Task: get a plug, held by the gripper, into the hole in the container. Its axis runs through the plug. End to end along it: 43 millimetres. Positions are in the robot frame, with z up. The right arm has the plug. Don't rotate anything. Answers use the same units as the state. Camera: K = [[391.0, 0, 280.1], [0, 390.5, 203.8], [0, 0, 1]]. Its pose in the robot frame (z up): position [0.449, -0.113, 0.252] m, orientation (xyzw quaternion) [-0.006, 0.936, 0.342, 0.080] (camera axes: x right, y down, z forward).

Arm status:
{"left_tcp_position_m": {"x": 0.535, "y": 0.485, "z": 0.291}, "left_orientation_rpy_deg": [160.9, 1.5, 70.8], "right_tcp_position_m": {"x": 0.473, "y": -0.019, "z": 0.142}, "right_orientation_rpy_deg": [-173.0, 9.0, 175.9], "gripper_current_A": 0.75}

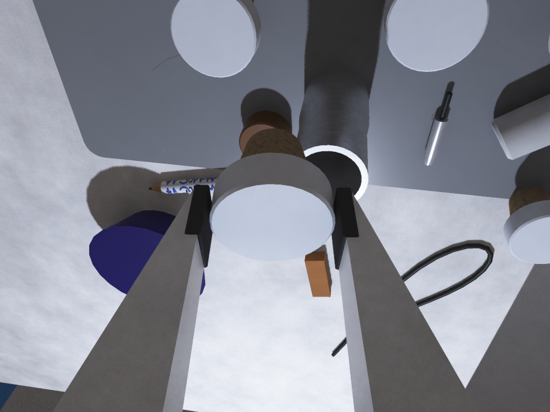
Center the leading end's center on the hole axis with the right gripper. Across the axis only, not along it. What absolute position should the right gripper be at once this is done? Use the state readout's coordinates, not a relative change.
{"x": 0.450, "y": 0.005, "z": 0.142}
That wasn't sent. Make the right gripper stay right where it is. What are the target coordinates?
{"x": 0.473, "y": -0.019, "z": 0.142}
